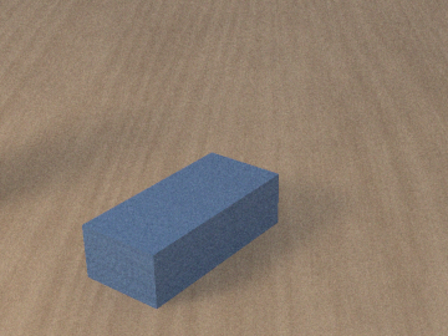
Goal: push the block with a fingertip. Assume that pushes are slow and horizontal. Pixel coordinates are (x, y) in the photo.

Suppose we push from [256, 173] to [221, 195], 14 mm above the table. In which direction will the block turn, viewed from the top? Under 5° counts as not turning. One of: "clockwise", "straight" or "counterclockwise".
straight
